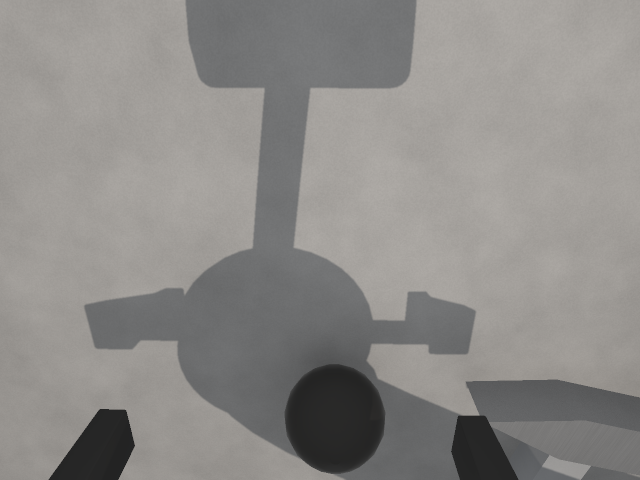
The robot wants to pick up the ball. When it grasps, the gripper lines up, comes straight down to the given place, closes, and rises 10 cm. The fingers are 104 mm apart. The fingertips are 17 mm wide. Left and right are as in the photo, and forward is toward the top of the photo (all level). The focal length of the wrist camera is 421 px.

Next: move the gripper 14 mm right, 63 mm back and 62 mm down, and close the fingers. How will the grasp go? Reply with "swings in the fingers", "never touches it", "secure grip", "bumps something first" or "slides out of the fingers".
secure grip

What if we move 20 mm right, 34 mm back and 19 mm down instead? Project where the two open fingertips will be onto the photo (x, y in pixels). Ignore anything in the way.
(218, 453) and (481, 457)

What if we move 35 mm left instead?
(24, 427) and (345, 433)

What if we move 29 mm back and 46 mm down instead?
(186, 391) and (417, 395)
